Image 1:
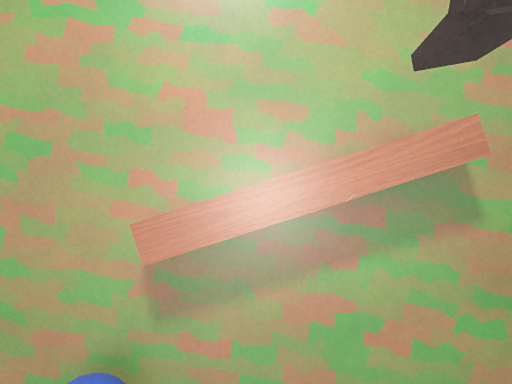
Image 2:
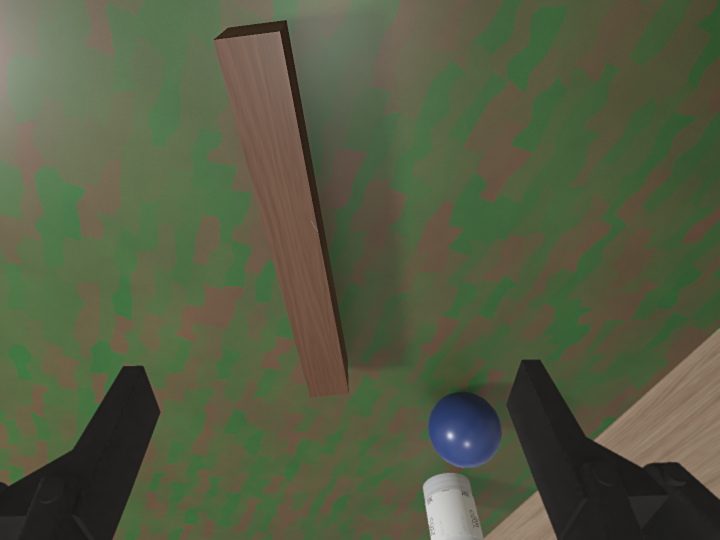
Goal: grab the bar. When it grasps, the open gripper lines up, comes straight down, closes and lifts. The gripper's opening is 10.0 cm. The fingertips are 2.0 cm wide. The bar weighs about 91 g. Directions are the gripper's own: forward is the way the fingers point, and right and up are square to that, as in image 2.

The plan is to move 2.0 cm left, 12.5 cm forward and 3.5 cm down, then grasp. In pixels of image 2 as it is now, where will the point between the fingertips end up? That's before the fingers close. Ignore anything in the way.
[299, 246]

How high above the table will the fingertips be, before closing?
0.9 cm

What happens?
It's held firmly, and lifts cleanly.
